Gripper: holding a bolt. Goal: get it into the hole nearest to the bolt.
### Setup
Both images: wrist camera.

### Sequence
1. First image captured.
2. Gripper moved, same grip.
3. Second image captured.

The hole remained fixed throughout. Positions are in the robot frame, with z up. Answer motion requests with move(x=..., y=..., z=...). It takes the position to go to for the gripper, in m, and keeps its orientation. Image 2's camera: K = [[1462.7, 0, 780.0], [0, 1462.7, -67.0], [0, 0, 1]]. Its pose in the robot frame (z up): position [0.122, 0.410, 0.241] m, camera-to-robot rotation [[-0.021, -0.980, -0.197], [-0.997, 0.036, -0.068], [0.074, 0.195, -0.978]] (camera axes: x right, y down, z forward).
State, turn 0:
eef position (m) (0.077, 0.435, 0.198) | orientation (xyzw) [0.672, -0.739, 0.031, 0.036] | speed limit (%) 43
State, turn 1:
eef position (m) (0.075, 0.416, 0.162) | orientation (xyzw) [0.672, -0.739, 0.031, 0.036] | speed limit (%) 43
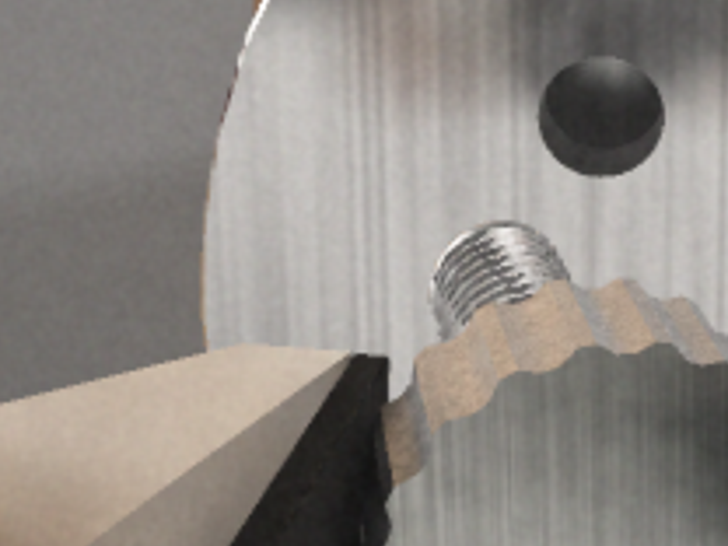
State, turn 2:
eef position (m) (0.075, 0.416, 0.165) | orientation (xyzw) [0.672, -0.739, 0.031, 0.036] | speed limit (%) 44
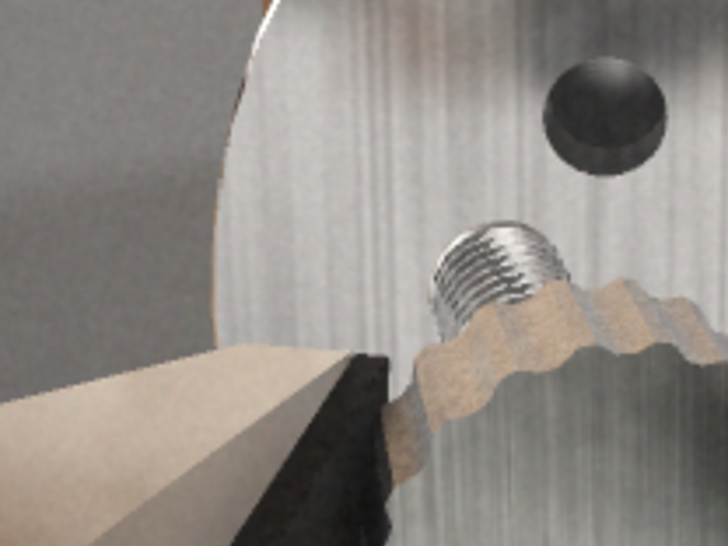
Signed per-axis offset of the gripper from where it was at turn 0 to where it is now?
(-0.002, -0.019, -0.033)

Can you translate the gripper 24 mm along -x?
move(x=0.051, y=0.416, z=0.165)
